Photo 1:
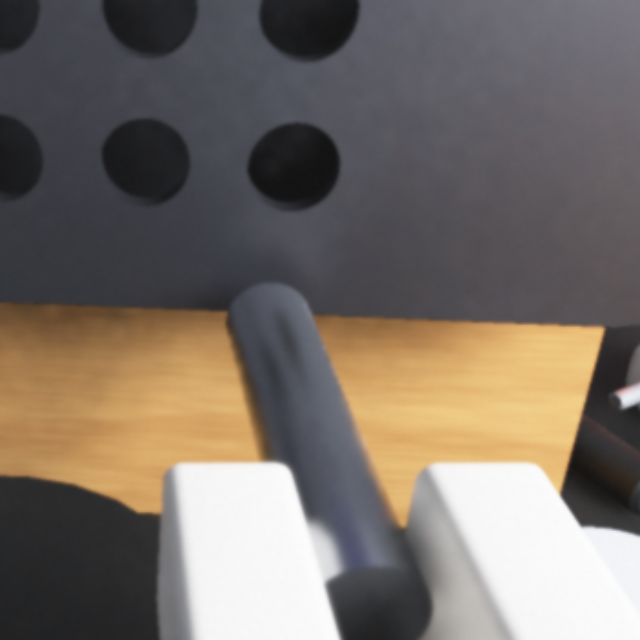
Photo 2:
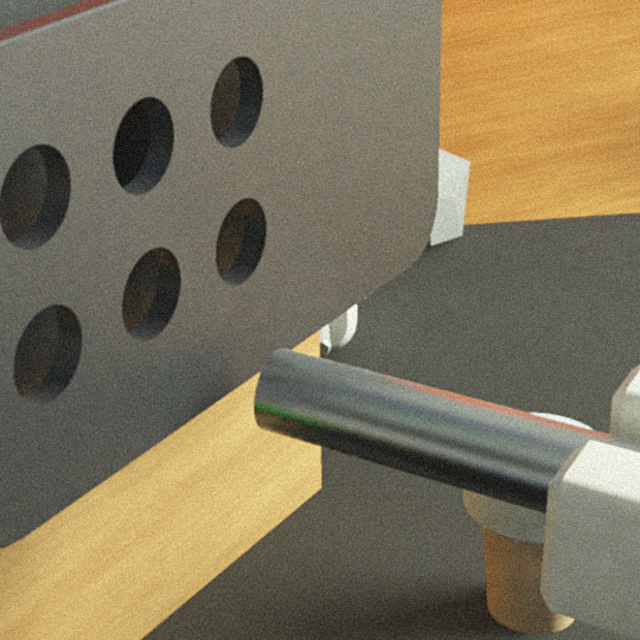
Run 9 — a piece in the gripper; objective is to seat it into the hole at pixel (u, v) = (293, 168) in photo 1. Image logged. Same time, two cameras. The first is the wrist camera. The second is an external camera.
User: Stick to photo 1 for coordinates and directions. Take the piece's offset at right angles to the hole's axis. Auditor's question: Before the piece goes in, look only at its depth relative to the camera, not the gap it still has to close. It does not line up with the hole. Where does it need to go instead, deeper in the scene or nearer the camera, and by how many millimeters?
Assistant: Nearer the camera, 20 mm

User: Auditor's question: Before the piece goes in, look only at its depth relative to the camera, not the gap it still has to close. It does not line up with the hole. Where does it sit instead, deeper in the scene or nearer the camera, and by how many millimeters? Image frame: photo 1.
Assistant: Deeper in the scene, 20 mm

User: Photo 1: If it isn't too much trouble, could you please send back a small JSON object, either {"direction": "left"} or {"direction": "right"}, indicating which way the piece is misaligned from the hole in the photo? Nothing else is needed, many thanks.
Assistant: {"direction": "left"}

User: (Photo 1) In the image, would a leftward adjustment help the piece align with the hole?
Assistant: No

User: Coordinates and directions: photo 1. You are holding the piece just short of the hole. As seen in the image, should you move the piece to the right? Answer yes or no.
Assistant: Yes

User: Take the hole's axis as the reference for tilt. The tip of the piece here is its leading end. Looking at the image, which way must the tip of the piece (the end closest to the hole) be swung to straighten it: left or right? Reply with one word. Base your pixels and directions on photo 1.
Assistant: right

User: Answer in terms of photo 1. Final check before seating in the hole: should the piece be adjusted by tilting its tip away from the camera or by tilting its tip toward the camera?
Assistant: It should be adjusted by tilting its tip 3° away from the camera.

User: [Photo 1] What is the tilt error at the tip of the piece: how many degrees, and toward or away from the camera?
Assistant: 3° toward the camera

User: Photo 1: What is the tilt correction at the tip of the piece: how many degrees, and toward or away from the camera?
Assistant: 3° away from the camera
